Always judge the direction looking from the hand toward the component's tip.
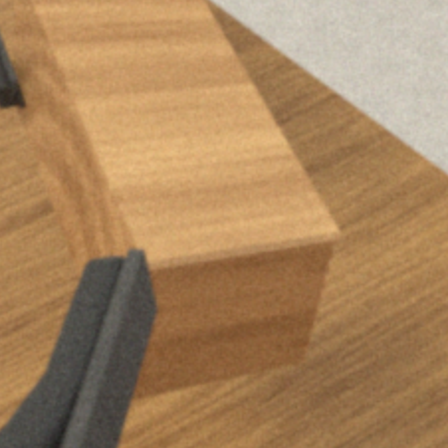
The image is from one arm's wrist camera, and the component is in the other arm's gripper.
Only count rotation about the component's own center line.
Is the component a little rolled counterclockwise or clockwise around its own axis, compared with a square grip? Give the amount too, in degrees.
counterclockwise, 15°
